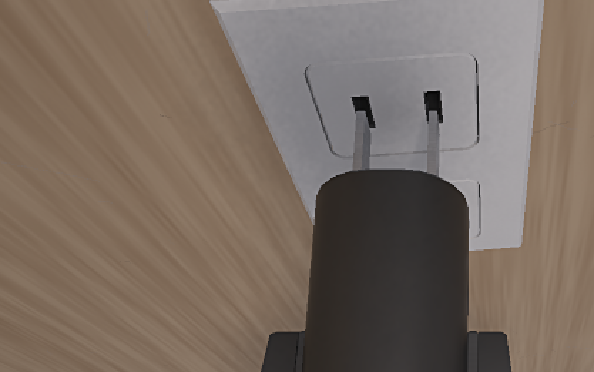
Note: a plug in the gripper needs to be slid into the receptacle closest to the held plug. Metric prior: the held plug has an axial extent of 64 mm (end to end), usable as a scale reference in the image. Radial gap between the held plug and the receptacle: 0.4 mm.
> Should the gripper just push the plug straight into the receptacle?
Not yet. Tilt the plug's rear end 4.9° right and 4.3° towards the camera, pivoting on its tip. Then slide it straight in.
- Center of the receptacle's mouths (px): [398, 110]
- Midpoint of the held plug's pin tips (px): [399, 121]
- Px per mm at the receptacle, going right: 5.5
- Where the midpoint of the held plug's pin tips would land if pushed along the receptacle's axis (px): [398, 110]
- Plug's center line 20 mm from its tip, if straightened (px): [404, 215]
